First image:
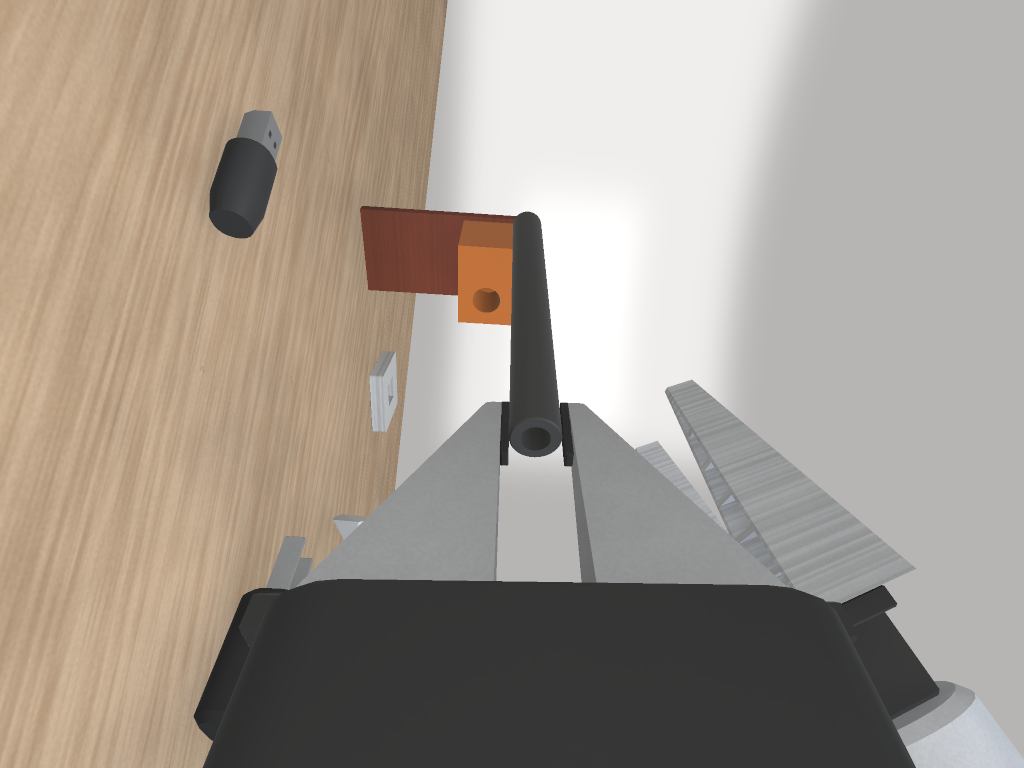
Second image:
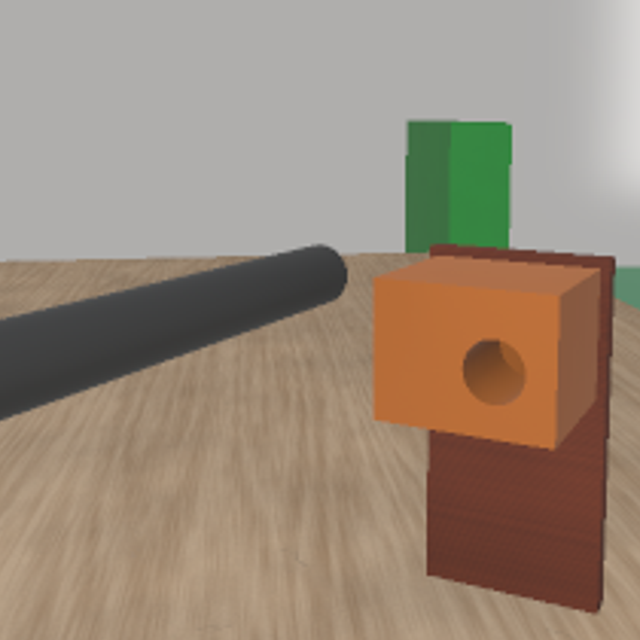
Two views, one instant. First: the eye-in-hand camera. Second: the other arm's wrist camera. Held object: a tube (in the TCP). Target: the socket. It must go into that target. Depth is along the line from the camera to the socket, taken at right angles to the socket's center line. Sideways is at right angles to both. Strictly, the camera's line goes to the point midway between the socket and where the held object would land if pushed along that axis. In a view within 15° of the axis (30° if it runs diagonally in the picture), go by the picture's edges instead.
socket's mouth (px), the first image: (486, 300)
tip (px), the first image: (527, 225)
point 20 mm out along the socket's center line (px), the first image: (484, 321)
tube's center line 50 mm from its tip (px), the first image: (529, 276)
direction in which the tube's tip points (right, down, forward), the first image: [0.01, -0.59, 0.80]
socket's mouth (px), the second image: (493, 372)
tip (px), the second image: (321, 273)
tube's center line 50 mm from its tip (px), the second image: (141, 327)
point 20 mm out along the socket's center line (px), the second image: (452, 404)
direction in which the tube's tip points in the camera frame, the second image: [0.36, -0.09, 0.93]
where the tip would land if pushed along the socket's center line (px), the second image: (324, 273)
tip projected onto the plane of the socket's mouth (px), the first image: (527, 224)
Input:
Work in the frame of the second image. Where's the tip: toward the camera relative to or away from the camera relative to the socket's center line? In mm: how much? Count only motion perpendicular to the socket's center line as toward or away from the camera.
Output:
away, 25 mm
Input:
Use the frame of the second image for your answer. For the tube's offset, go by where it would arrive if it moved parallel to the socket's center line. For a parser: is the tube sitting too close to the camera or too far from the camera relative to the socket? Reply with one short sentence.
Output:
It is too far from the camera.
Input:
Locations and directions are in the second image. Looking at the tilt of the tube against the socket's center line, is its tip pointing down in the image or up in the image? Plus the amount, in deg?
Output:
0.0°
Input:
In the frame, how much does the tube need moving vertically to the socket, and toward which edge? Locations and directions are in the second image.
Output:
32 mm, toward the bottom edge
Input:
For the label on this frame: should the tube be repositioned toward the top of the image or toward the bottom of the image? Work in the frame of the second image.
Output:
Bottom
